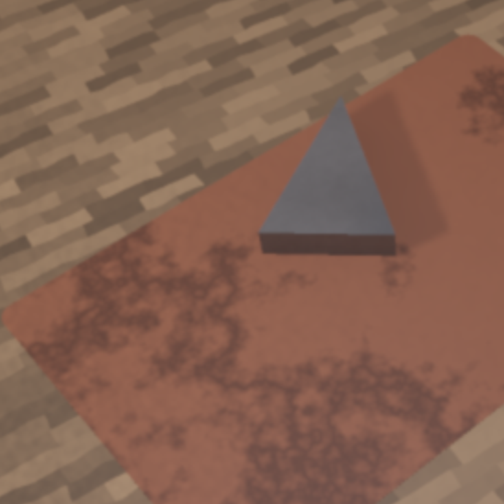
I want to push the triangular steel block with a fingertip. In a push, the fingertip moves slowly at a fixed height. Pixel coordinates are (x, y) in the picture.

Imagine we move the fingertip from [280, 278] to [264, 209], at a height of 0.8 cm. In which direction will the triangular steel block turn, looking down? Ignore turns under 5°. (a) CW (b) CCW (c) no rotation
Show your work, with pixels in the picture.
In the picture, it goes mostly up.
The center of mass is at [333, 195].
The push's line passes left of the center of mass.
Pushing up, left of the center of mass, turns it clockwise.
Answer: a
